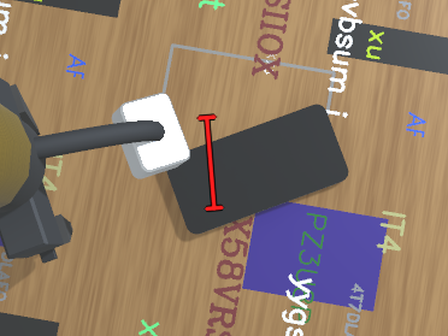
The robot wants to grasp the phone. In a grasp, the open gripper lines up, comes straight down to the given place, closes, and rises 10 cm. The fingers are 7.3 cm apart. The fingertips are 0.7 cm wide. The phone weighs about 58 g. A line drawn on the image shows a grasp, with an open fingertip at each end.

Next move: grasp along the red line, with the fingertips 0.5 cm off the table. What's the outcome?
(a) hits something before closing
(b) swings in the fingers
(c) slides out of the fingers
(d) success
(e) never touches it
a
